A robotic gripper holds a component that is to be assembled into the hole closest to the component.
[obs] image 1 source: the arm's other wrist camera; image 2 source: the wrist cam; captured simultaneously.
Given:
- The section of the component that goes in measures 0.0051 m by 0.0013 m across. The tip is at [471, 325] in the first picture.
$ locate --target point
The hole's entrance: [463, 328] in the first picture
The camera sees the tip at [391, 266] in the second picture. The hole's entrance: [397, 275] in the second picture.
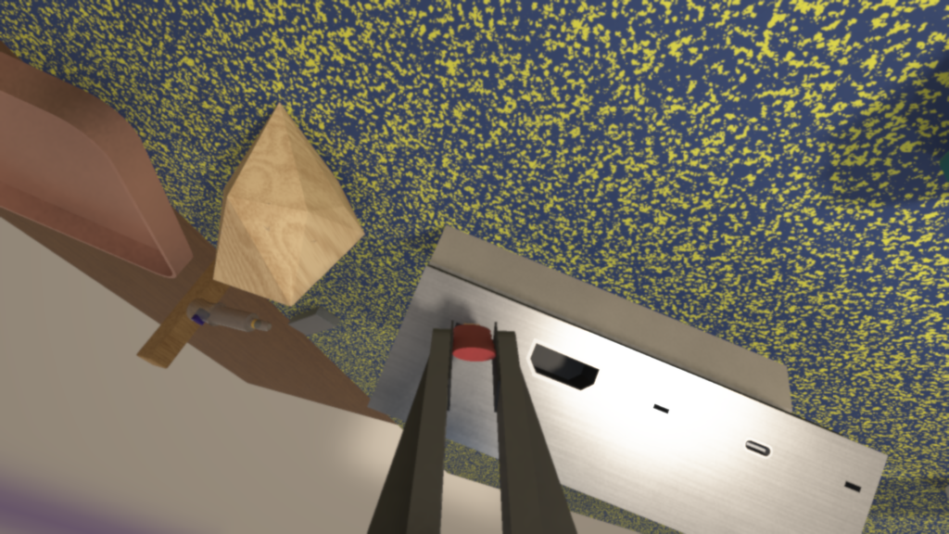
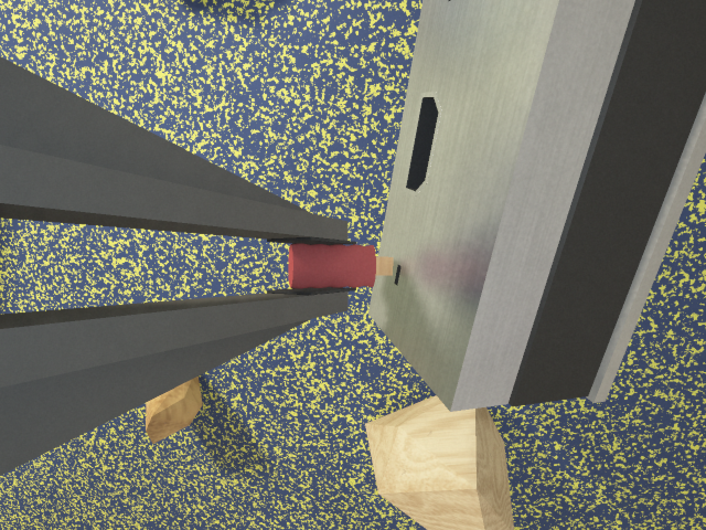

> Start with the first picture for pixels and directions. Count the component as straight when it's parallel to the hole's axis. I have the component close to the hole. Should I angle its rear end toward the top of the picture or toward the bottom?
Top

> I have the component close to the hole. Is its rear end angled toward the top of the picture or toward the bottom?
Bottom

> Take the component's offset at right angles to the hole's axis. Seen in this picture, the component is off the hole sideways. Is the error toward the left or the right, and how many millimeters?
Toward the right, 2 mm

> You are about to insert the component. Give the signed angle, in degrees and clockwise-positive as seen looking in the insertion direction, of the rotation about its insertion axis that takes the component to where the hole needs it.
+19.0°

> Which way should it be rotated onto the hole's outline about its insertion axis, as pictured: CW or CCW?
CW

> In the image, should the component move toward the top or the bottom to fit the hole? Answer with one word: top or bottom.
bottom

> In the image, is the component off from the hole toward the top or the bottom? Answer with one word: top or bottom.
top

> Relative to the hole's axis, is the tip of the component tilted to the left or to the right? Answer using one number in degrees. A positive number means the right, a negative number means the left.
1.4

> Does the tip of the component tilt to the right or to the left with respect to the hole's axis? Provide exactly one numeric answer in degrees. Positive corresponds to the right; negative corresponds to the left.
1.4

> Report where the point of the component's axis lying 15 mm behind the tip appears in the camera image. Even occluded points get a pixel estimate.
[472, 338]

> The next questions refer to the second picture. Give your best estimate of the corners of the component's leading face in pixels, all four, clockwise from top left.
[390, 257], [393, 257], [392, 275], [390, 275]

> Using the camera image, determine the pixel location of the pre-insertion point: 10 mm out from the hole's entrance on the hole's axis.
[364, 274]

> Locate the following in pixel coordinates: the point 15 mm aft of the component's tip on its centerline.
[343, 266]

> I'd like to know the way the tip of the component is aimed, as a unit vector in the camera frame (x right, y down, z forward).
[0.88, 0.00, 0.48]

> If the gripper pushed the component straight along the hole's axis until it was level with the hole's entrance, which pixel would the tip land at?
[395, 266]

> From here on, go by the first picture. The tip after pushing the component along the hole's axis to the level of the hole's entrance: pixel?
[471, 325]
